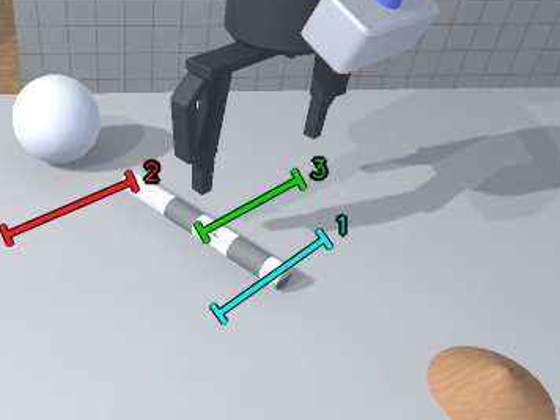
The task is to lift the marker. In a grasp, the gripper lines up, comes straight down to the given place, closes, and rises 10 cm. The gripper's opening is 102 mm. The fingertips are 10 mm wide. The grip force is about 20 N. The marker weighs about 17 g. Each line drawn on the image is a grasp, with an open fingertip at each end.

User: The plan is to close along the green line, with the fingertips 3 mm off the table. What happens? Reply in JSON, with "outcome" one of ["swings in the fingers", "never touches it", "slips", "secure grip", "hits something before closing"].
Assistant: {"outcome": "hits something before closing"}
